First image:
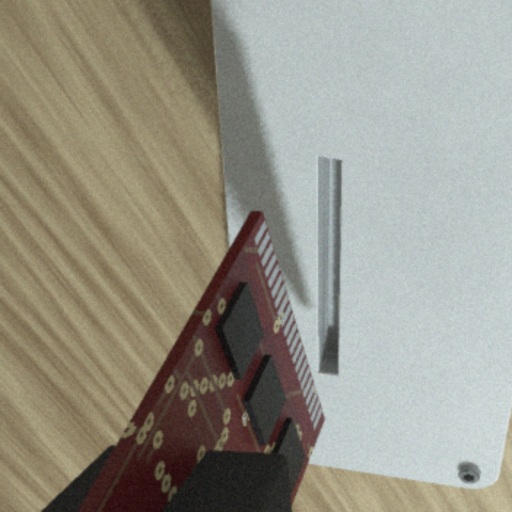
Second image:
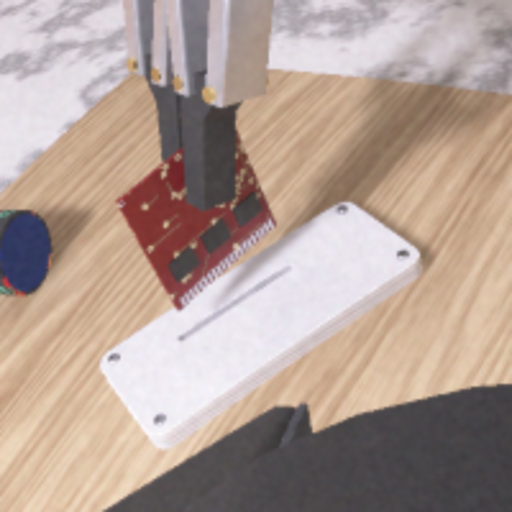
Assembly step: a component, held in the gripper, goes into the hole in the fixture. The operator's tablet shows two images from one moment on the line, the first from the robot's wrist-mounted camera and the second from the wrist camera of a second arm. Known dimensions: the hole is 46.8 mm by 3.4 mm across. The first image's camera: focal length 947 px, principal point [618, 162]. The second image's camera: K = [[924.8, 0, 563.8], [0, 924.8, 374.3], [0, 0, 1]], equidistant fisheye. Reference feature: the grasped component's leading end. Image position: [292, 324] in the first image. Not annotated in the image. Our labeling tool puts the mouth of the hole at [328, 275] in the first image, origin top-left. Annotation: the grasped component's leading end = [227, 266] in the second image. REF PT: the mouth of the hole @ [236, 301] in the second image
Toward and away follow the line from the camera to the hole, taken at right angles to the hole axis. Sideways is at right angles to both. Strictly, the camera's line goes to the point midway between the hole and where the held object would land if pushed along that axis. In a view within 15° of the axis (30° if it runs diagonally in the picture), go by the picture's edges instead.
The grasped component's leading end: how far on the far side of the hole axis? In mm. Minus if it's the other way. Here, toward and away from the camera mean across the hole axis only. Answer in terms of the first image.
-2
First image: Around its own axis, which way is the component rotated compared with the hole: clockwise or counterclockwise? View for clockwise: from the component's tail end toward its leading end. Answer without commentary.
Counterclockwise
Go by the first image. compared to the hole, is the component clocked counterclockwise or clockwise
counterclockwise
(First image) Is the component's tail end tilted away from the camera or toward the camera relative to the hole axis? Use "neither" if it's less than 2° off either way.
Away
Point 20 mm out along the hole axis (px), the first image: [286, 370]
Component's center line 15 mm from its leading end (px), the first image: [253, 408]
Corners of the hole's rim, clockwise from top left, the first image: [317, 156], [341, 160], [337, 375], [318, 371]
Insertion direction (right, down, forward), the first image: [0.05, -0.58, 0.81]
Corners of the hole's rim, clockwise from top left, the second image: [176, 336], [289, 262], [294, 266], [181, 341]
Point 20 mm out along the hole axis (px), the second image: [217, 256]
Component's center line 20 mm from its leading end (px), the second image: [205, 221]
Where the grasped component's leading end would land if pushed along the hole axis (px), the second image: [239, 295]
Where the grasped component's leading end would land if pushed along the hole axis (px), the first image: [320, 264]
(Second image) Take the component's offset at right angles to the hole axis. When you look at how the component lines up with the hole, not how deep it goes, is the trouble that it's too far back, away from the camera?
Yes
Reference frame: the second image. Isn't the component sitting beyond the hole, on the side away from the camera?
Yes
